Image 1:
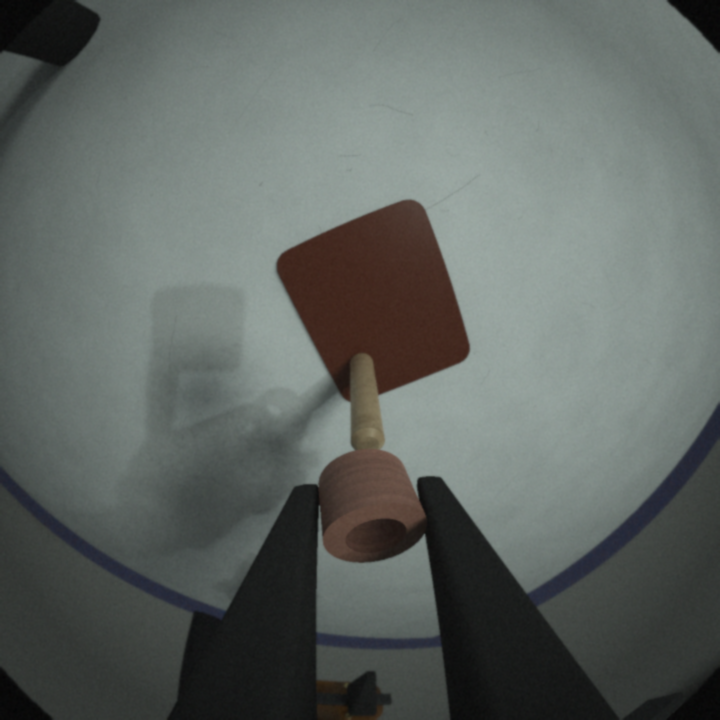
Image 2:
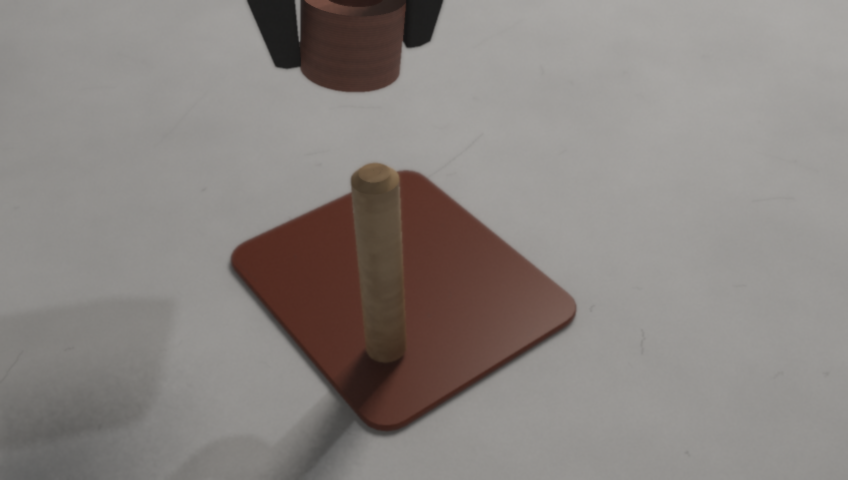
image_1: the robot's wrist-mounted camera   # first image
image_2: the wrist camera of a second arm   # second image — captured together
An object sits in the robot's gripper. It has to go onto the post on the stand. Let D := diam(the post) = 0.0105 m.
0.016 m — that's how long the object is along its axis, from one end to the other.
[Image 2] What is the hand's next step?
Swing the object's back end 7° to the left and 5° nearer to the camera, pivoting on its leading end. Shift the object 3 mm to the right and 7 mm nearer to the camera. Then push it straight on.

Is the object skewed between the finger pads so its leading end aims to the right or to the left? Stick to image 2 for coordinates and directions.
Left
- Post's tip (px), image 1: x=368, y=445
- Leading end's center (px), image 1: x=362, y=482
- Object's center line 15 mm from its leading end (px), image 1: x=375, y=534
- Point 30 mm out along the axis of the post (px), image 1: x=374, y=530
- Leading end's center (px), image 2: x=350, y=69
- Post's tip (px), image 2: x=374, y=172
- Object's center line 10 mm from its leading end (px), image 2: x=352, y=22
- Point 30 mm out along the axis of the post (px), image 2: x=365, y=46
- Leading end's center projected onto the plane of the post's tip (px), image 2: x=357, y=154
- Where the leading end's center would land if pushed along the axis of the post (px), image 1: x=360, y=426

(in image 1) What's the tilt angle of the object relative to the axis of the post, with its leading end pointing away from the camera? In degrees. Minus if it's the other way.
3

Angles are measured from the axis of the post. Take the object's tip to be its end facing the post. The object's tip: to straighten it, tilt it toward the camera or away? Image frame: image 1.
Toward, by 3°.
